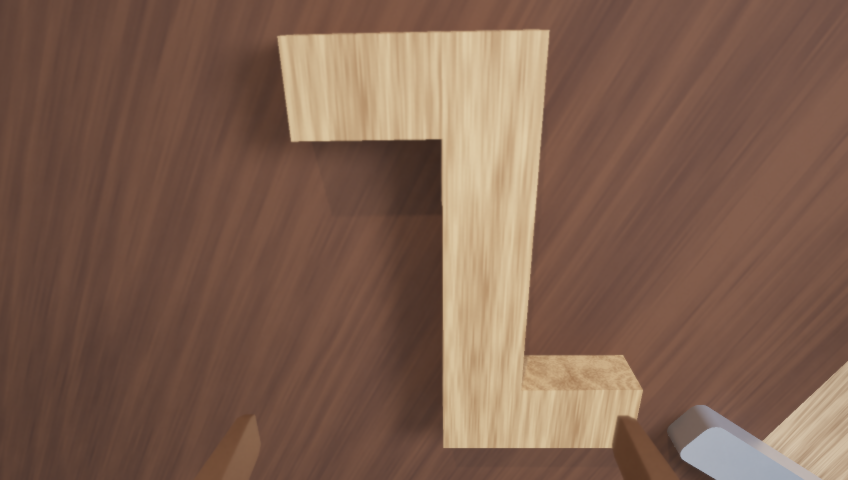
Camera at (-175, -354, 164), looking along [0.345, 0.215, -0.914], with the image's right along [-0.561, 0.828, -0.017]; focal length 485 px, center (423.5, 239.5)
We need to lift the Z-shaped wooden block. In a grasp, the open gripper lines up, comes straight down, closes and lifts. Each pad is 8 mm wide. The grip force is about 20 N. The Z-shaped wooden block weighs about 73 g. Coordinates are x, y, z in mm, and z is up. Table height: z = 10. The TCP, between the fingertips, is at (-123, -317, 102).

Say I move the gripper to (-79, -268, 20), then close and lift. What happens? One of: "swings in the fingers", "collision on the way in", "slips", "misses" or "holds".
collision on the way in
